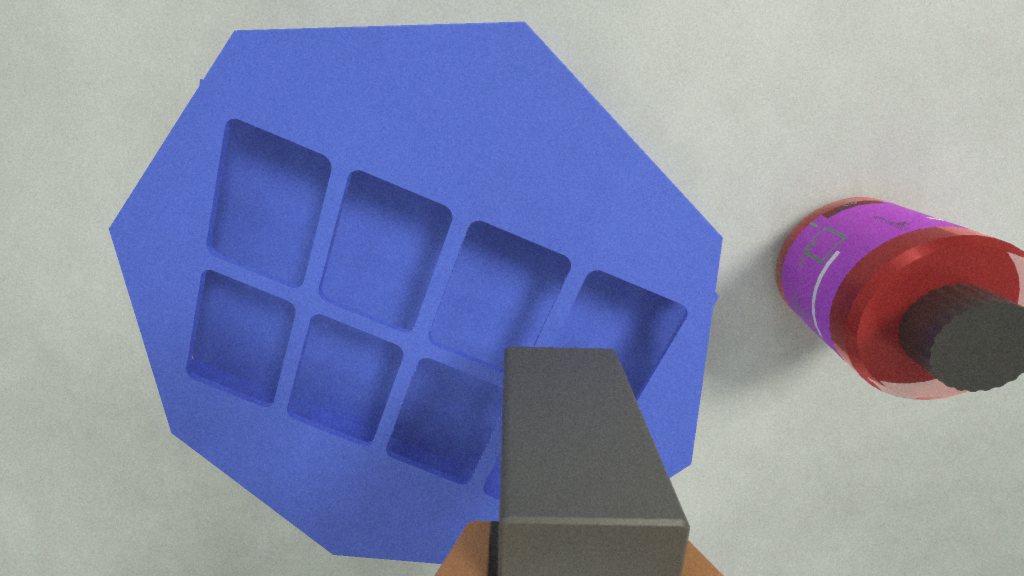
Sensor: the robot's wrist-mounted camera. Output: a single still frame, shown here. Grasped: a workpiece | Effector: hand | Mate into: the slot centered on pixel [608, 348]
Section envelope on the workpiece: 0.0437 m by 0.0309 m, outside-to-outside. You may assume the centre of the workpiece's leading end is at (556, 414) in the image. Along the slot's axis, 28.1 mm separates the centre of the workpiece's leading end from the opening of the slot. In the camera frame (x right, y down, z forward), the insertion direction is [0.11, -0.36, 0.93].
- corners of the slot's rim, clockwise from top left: (591, 266), (692, 308), (624, 422), (532, 385)
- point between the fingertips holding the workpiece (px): (570, 528)
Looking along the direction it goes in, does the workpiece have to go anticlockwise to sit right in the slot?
No
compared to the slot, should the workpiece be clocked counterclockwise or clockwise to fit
clockwise
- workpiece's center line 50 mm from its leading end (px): (577, 561)
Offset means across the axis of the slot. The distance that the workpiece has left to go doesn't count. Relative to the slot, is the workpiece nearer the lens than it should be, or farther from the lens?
Farther
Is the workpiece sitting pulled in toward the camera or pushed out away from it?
Pushed out away from the camera, 5.9 mm.
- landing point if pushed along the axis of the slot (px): (558, 365)
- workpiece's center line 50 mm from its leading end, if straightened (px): (549, 564)
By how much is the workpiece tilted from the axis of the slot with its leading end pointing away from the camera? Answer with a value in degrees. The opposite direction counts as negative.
1
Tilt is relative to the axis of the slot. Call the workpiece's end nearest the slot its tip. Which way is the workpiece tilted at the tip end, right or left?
Left
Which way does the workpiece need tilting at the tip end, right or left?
Right
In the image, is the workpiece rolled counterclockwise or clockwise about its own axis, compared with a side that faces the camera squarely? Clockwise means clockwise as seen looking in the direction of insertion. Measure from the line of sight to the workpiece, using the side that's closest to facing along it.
clockwise
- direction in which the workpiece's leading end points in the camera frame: [0.00, -0.34, 0.94]
